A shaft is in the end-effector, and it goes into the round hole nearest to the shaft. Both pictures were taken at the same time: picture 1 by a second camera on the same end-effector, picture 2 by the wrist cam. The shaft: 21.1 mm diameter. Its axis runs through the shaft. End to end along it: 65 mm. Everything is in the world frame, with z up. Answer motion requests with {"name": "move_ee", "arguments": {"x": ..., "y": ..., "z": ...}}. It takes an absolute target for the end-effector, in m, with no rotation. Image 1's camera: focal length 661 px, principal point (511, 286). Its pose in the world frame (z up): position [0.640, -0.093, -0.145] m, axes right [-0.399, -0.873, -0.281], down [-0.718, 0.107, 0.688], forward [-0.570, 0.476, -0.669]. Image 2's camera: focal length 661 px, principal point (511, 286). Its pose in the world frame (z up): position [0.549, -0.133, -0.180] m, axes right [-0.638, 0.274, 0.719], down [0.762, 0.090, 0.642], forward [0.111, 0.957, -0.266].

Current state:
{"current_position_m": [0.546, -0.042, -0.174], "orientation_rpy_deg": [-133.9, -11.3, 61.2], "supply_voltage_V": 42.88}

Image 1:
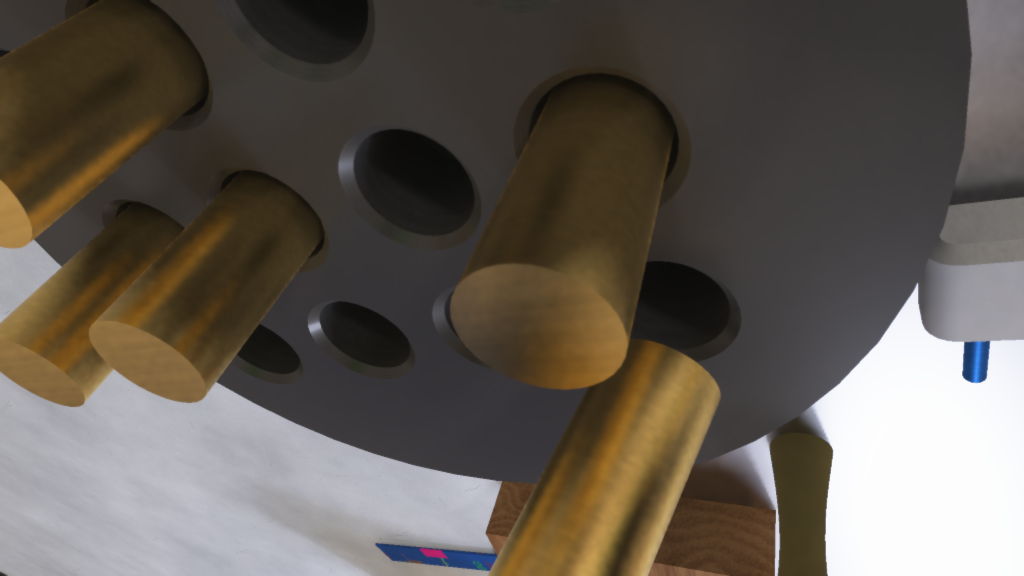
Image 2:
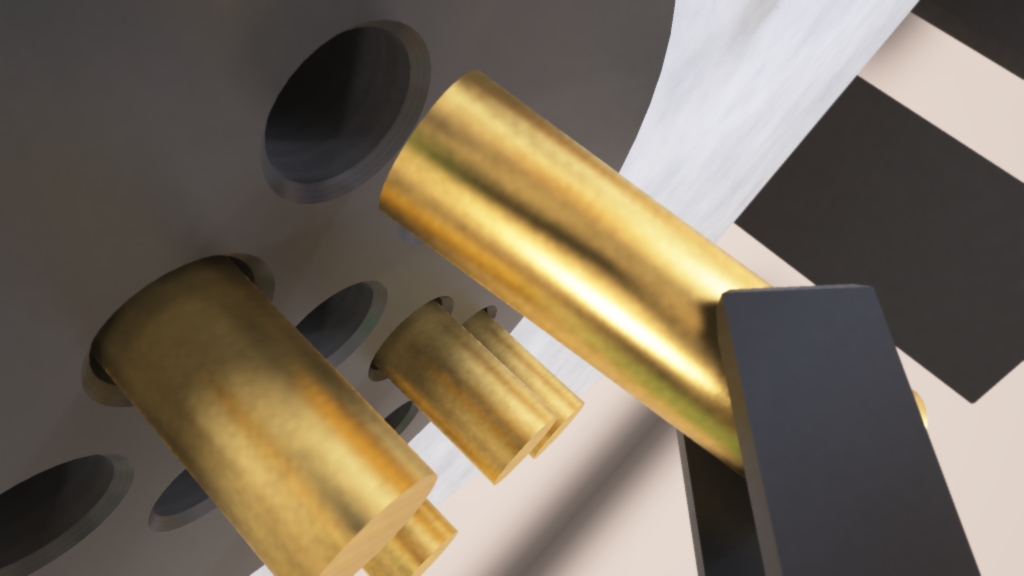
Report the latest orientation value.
[-133.9, -11.3, 61.2]

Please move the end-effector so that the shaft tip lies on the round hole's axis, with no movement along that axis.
{"name": "move_ee", "arguments": {"x": 0.550, "y": -0.042, "z": -0.174}}
